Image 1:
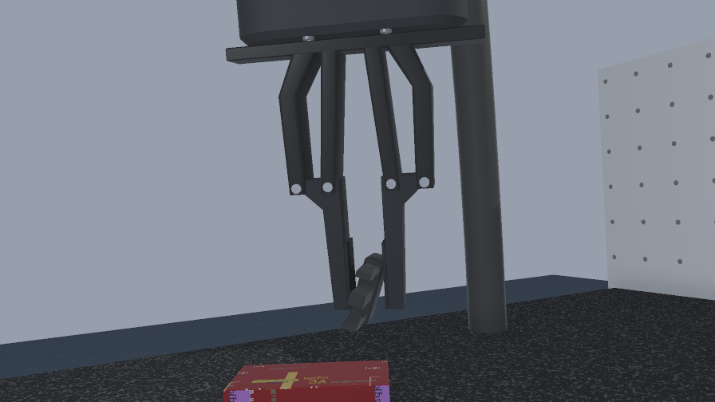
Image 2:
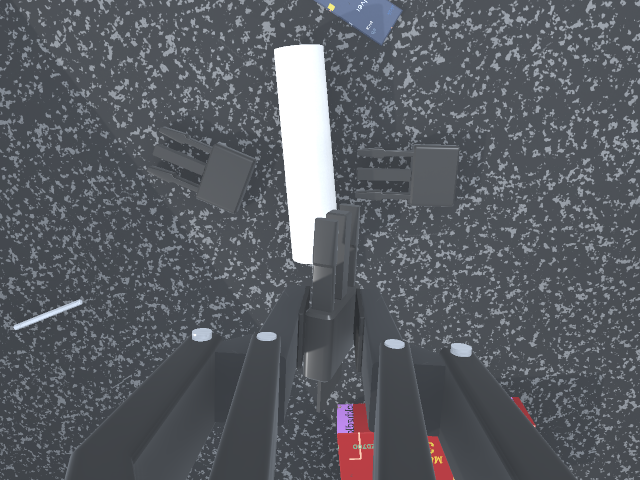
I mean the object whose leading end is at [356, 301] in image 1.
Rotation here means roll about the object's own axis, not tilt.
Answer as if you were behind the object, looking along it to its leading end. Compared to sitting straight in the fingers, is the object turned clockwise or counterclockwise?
Counterclockwise
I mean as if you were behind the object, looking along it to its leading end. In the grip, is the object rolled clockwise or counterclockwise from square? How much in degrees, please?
Counterclockwise, 18°
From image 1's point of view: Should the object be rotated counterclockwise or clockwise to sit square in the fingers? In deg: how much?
Counterclockwise, 18°
